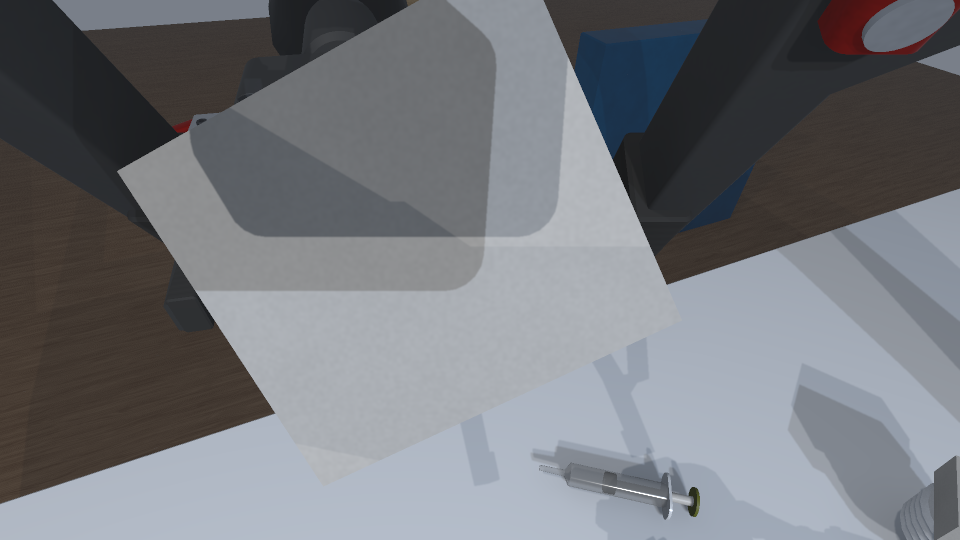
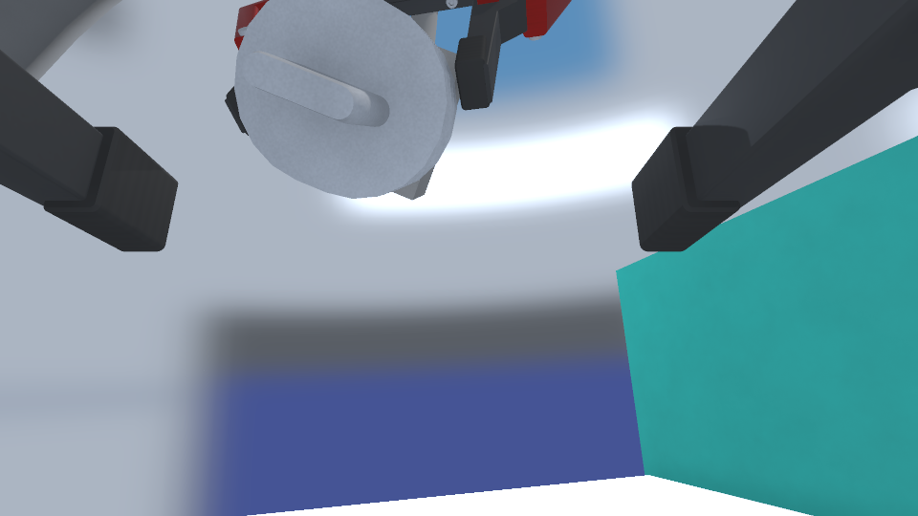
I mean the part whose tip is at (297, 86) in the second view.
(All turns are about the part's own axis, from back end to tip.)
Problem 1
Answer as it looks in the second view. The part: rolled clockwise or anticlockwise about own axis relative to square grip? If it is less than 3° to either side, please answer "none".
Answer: Clockwise

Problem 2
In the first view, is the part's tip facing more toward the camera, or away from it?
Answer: Away
